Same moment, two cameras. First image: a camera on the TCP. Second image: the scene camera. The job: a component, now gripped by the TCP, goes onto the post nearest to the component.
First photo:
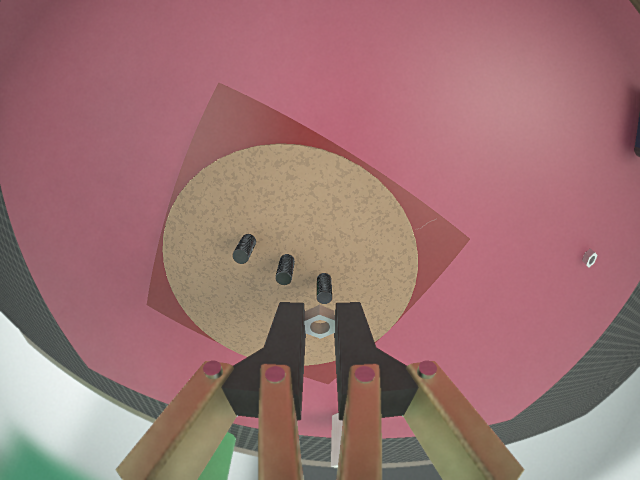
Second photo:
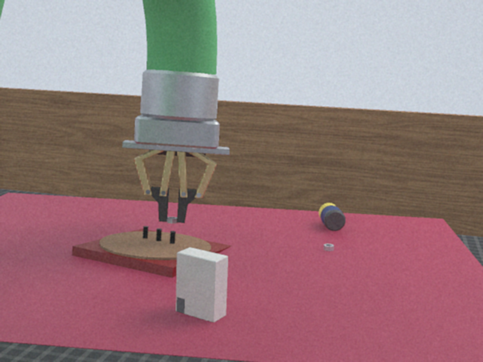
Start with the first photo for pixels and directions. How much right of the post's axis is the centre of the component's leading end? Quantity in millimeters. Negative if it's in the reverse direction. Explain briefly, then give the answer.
Leading end at x=319, y=316, post at x=324, y=298
Gap along the axis ≈ 9.0 mm
Pushed straight on, it lands at x=319, y=299
Its miss has a component of 4.5 px left
Scale that way ≈ 2.77 px/mm
Offset = 4.5 / 2.77 = 1.6 mm
Final answer: -1.6
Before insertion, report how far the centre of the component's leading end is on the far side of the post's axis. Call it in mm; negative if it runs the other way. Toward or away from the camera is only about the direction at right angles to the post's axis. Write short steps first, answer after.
The first photo: leading end at x=319, y=316, post at x=324, y=298
The second photo: leading end at x=171, y=222, post at x=173, y=231
Let g be the gap along the axis, d the offset away from the first photo's camera, and s the offset to the right in the first photo
s ≈ -1.6 mm
In the first photo it looks 6.1 mm out along the axis: 0.63 g + 0.78 d + 0.01 s = 6.1
In the second photo it looks 8.7 mm out along the axis: 0.98 g - 0.21 d = 8.7
Solving: g = 9.0 mm, d = 0.6 mm
Final answer: 0.6
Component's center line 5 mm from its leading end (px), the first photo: x=319, y=327
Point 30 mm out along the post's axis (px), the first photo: x=325, y=365
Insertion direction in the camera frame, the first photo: [0.00, -0.44, 0.90]
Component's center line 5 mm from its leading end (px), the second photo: x=172, y=217
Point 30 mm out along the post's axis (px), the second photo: x=174, y=202
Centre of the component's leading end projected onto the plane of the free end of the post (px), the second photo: x=171, y=231
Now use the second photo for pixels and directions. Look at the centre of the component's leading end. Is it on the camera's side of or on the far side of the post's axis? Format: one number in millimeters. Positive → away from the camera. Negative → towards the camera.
-0.6
